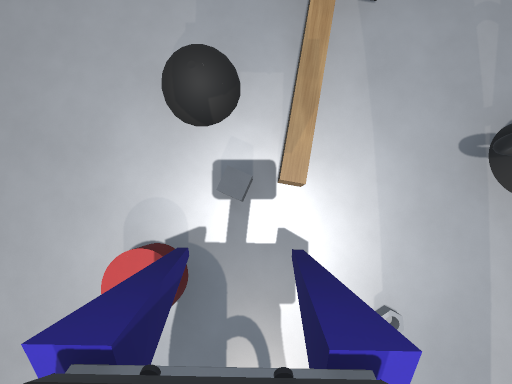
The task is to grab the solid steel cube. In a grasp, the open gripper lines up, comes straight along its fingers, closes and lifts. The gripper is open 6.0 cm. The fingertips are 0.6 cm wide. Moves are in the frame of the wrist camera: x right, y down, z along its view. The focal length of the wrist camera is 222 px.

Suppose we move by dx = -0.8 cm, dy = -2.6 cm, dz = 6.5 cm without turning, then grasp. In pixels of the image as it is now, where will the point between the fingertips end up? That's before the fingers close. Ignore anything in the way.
(236, 202)

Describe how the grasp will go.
A finger catches its edge, and pushes it aside.

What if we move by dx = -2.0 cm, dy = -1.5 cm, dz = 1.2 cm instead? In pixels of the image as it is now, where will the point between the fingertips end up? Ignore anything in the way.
(210, 222)

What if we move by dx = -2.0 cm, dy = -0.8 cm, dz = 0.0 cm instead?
(206, 238)
